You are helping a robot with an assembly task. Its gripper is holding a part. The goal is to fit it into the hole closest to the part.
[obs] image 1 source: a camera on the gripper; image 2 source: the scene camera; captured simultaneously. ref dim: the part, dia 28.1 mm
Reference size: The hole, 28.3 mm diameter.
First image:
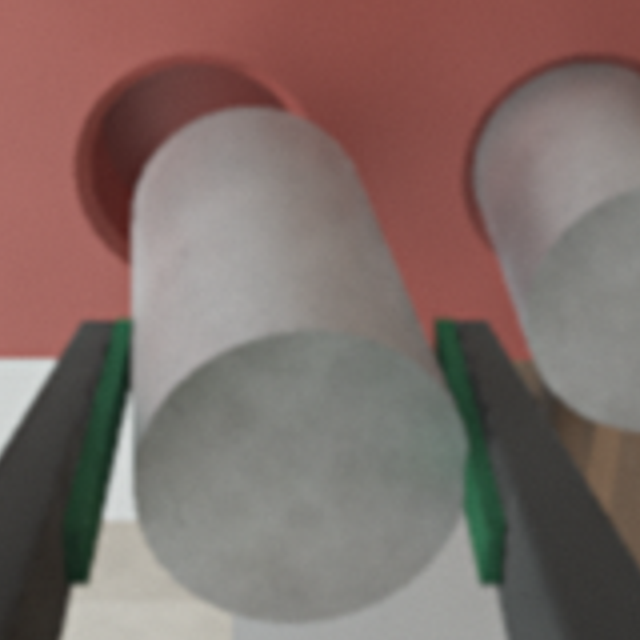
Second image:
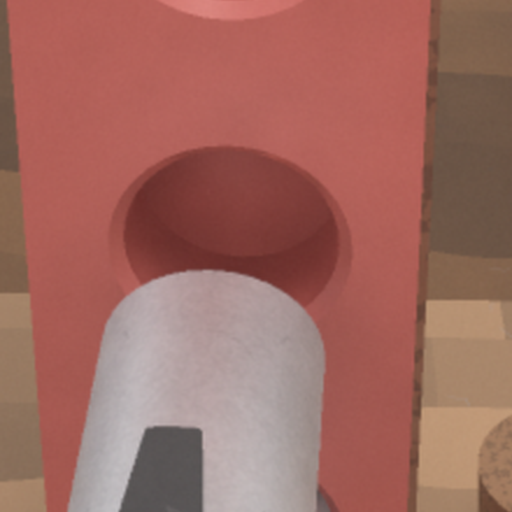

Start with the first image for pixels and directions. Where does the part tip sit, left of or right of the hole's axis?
Right

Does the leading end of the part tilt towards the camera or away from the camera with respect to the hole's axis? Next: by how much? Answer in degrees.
Away, 0.7°

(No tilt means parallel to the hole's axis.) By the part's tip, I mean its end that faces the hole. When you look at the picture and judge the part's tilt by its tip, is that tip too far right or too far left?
The tip is too far left.

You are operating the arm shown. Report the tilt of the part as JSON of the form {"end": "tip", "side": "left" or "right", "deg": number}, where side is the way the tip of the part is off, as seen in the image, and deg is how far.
{"end": "tip", "side": "left", "deg": 5.4}

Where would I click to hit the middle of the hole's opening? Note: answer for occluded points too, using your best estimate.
[198, 174]

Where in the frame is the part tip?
[250, 219]

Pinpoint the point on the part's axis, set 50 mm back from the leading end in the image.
[290, 422]

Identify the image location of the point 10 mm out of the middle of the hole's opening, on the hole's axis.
[193, 201]

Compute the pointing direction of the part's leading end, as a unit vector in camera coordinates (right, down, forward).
[-0.09, -0.39, 0.92]

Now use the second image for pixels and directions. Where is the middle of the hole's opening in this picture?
[230, 249]

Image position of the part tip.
[213, 355]

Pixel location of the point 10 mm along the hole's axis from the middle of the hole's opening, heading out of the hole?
[223, 295]

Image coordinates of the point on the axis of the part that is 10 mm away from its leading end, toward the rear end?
[205, 412]

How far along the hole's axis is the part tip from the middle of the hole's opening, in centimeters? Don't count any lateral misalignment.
1.32 cm

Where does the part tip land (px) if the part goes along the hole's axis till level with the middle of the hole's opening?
[222, 292]

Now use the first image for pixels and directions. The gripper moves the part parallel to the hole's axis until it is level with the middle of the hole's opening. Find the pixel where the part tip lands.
[252, 182]

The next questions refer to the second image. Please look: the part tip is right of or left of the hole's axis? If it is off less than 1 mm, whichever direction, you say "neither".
neither

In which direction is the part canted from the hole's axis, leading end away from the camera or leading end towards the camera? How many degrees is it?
Towards, 5.3°

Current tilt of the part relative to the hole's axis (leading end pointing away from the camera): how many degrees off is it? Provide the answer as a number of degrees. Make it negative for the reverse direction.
-5.3
